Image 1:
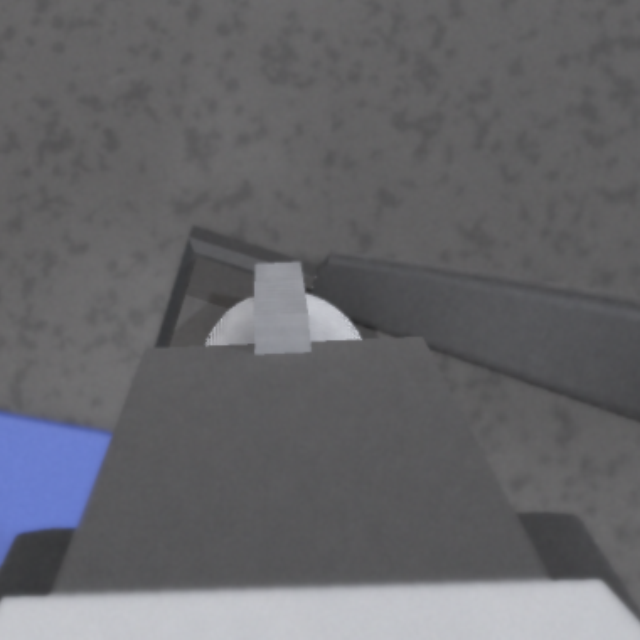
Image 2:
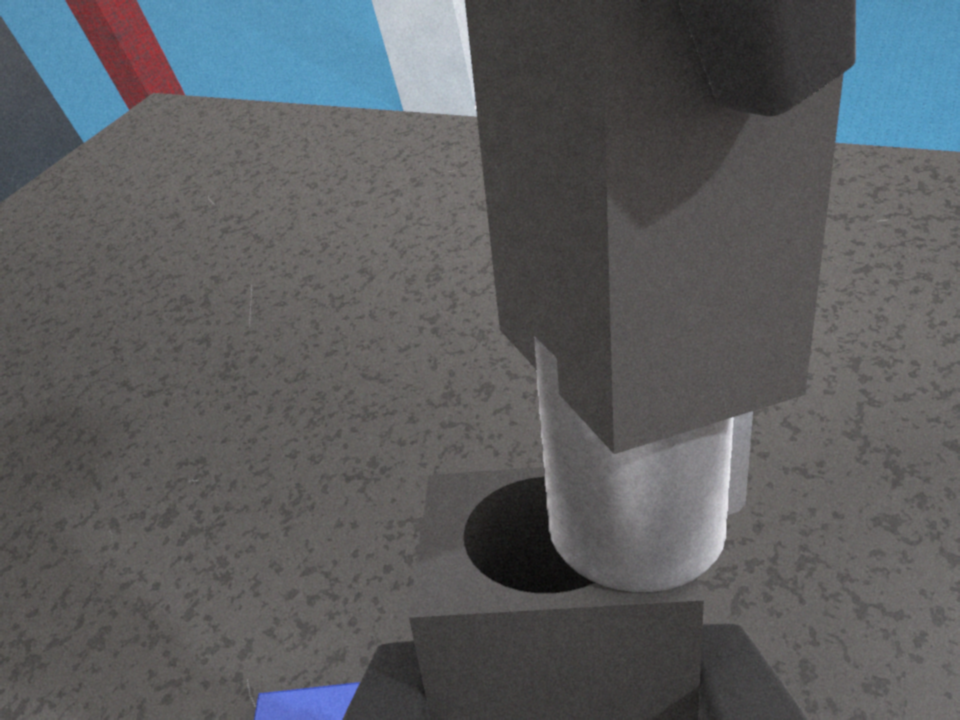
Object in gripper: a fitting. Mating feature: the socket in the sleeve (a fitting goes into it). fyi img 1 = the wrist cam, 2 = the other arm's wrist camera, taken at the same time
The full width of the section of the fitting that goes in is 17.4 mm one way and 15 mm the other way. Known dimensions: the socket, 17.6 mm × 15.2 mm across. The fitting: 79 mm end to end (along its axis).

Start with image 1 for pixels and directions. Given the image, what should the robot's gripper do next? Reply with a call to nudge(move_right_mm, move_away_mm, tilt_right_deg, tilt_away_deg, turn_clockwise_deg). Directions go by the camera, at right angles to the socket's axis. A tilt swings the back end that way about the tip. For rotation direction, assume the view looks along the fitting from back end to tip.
nudge(-3.3, 7.0, 0, 0, 21)
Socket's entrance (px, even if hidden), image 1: (246, 453)
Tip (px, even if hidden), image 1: (284, 374)
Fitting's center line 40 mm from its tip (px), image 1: (296, 581)
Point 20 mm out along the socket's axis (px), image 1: (242, 551)
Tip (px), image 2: (635, 530)
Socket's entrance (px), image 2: (547, 529)
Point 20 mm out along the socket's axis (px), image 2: (530, 330)
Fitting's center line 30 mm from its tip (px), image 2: (631, 194)
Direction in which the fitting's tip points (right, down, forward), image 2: [0.11, 0.88, 0.46]
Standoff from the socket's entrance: 0.2 mm
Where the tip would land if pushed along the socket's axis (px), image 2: (635, 531)
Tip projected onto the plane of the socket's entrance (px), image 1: (284, 374)
